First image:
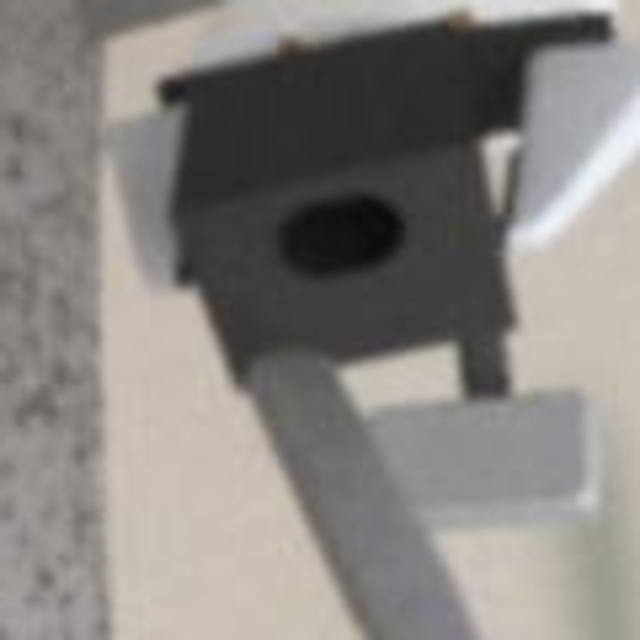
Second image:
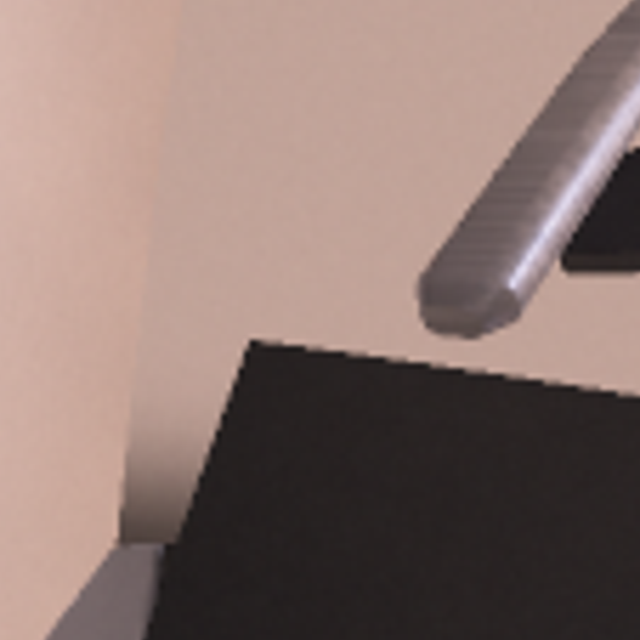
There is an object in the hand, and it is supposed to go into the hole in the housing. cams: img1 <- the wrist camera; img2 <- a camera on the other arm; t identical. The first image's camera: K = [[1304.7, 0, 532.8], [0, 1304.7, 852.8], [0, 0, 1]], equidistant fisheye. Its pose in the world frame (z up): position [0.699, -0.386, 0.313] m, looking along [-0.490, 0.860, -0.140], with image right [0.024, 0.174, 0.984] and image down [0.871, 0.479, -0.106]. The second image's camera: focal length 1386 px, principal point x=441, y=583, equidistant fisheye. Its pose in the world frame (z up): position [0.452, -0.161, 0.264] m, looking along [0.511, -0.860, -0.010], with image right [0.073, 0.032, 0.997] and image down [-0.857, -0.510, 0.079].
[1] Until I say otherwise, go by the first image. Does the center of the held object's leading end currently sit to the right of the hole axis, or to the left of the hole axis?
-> left
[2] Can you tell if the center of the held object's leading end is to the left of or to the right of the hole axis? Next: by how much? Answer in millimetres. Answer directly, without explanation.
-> 8.8 mm left
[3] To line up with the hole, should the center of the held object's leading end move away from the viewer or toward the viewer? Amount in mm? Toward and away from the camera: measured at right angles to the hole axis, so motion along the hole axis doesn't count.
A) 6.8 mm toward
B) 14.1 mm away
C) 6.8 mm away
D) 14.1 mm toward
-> A
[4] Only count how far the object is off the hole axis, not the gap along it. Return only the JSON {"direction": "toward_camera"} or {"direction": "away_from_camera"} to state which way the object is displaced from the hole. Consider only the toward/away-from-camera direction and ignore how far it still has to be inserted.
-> {"direction": "away_from_camera"}
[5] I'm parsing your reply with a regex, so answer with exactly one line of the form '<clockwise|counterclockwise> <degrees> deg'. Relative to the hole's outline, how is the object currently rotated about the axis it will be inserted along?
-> clockwise 22 deg
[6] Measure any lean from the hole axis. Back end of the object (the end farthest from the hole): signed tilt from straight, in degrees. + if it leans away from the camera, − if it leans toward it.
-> -4°
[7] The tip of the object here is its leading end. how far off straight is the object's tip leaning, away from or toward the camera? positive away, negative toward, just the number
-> +4°
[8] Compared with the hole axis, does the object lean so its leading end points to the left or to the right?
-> left
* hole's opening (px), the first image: x=340, y=237
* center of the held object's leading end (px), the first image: x=283, y=364
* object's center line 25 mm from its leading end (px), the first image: x=333, y=462
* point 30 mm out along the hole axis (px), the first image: x=346, y=348
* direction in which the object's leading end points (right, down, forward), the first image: [-0.39, -0.76, 0.51]
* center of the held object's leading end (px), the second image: x=452, y=322
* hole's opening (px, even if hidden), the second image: x=506, y=536
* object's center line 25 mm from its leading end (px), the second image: x=542, y=188
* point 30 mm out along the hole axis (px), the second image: x=548, y=324
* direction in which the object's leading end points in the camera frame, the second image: [-0.44, 0.76, -0.47]
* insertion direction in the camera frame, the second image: [-0.19, 0.83, -0.52]
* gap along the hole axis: 23.9 mm
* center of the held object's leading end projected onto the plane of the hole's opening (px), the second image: x=408, y=495
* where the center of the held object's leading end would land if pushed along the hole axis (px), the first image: x=283, y=275
